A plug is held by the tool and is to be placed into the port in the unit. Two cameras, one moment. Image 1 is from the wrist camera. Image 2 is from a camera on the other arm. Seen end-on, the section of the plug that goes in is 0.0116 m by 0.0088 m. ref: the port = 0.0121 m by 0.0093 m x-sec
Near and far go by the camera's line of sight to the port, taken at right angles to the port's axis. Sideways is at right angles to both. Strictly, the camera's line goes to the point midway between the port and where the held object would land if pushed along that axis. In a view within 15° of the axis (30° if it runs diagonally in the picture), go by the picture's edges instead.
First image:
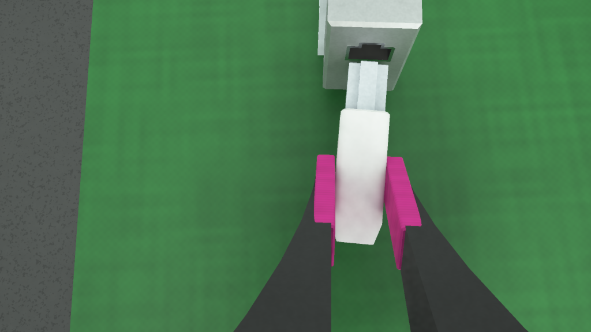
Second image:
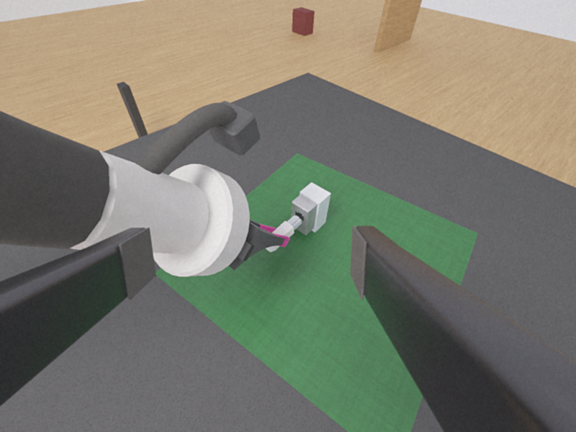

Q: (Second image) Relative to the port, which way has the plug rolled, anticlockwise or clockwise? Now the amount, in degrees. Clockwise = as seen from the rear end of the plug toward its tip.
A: anticlockwise, 2°
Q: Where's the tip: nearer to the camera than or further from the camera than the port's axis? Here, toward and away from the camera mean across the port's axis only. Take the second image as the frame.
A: further
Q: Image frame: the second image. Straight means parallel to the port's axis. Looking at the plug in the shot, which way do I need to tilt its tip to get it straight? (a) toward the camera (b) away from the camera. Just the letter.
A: b
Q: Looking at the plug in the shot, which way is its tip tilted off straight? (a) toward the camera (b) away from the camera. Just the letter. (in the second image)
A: a
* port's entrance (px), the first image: [369, 53]
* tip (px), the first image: [367, 66]
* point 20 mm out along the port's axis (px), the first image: [368, 116]
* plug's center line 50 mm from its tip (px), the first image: [355, 231]
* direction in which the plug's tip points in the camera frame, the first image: [0.09, -0.99, 0.11]
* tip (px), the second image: [298, 219]
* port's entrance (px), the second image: [299, 216]
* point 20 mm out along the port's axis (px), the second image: [289, 225]
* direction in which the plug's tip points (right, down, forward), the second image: [0.69, -0.61, 0.39]
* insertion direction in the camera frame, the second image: [0.65, -0.55, 0.52]
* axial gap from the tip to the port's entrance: 2.7 mm
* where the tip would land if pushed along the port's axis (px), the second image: [299, 217]
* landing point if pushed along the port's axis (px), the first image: [367, 58]
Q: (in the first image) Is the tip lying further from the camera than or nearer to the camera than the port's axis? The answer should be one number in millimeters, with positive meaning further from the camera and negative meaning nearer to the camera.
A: 3.1
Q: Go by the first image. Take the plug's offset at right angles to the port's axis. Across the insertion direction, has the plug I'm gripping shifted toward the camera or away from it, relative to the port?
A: It has shifted away from the camera.
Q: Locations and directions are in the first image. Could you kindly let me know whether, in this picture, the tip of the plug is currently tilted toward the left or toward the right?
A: The tip is tilted toward the right.
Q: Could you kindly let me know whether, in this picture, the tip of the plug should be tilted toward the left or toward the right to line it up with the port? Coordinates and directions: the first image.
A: The tip should be tilted toward the left.
